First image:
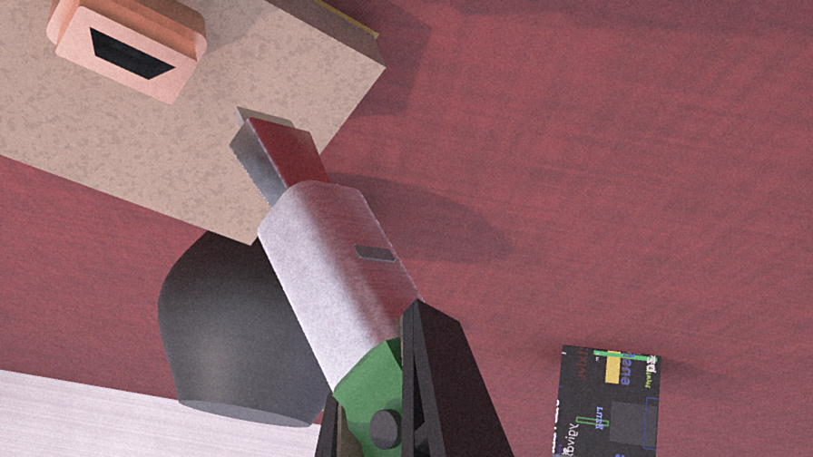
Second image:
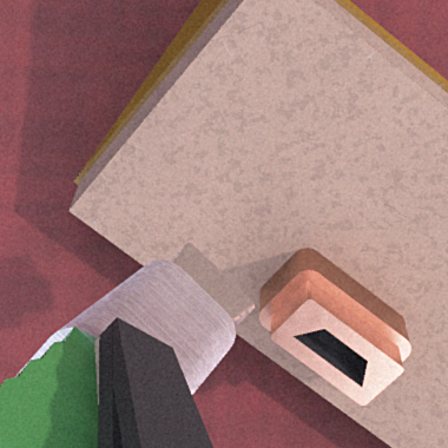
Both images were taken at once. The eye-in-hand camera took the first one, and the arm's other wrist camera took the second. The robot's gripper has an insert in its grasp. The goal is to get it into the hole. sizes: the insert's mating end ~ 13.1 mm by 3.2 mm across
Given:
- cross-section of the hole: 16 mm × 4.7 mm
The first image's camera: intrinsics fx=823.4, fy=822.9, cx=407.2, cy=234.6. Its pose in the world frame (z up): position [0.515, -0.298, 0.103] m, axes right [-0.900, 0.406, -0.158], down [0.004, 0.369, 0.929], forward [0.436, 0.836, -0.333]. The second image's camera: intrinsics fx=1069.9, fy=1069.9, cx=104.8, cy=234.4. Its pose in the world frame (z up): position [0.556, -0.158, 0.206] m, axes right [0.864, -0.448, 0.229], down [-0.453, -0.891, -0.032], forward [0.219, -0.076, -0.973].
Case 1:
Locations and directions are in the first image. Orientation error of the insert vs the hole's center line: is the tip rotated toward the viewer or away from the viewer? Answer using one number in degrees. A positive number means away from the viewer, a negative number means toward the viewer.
-10

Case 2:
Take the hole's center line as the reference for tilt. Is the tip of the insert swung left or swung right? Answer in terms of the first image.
It's swung left.

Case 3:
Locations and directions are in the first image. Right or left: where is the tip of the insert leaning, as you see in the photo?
left

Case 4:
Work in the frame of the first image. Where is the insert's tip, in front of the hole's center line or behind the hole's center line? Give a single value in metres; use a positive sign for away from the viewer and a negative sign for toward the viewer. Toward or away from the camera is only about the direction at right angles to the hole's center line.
0.0122

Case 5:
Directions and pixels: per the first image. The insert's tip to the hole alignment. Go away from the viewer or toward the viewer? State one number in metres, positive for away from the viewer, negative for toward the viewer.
-0.0122
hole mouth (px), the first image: x=128, y=57
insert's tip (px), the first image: x=259, y=119
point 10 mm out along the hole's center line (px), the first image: x=126, y=88
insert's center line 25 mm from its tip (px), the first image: x=310, y=214
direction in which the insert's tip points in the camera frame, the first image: [-0.45, -0.74, 0.50]
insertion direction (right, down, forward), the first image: [-0.22, -0.66, 0.72]
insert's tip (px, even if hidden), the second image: x=217, y=279
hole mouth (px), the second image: x=337, y=353
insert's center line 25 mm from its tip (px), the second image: x=170, y=324
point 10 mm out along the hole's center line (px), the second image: x=340, y=386
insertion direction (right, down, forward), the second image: [0.13, -0.44, 0.89]
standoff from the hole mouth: 0.0024 m
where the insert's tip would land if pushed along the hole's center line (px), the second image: x=217, y=273
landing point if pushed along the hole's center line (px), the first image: x=258, y=112

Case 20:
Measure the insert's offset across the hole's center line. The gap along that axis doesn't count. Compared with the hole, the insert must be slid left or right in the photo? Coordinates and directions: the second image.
Right

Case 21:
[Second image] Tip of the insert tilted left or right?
Right

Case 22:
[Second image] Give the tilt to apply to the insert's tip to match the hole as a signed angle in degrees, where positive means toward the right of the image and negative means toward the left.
-13°
